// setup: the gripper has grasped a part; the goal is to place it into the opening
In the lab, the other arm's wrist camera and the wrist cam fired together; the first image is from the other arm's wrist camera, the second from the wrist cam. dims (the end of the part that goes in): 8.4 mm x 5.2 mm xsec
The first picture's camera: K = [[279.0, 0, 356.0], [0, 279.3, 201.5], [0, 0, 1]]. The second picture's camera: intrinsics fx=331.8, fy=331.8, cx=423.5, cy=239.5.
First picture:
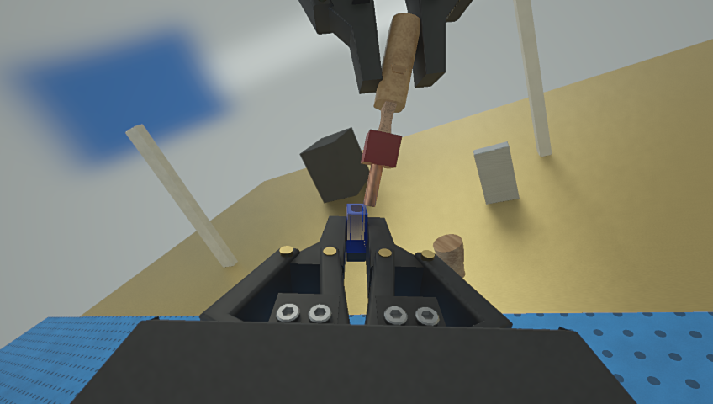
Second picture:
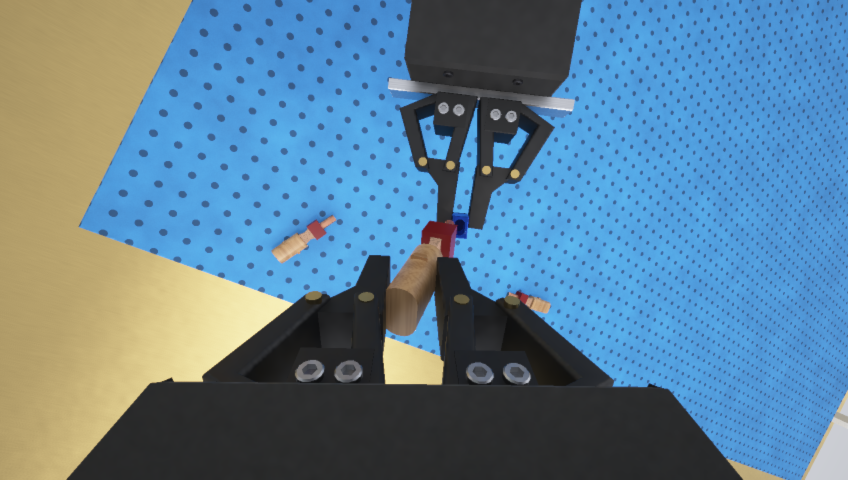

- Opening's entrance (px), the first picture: (357, 208)
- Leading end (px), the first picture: (369, 205)
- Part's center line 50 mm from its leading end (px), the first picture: (391, 92)
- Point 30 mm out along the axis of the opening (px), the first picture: (359, 140)
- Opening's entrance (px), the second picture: (459, 227)
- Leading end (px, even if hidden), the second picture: (449, 226)
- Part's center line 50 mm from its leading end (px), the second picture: (423, 272)
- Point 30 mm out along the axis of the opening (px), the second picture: (460, 235)
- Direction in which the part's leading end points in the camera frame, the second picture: [0.28, -0.40, 0.87]
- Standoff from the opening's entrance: 1.3 mm
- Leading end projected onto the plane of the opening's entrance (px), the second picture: (449, 226)
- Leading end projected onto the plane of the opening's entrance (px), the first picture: (369, 208)
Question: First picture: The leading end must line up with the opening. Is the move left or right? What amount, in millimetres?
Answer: Left, 5.4 mm
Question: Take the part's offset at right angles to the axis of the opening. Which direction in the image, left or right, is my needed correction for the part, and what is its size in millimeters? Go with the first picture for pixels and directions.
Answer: Left, 5.4 mm
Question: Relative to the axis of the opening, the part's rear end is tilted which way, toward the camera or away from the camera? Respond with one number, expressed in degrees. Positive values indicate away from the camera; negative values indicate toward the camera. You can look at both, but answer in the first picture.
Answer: 17
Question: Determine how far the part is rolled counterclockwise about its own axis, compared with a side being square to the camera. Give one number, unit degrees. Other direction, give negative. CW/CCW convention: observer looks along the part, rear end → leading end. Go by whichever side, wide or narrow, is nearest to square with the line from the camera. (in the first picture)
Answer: 6
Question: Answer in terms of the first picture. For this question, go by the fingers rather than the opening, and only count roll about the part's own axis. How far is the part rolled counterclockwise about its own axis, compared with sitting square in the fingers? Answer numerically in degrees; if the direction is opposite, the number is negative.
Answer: -1
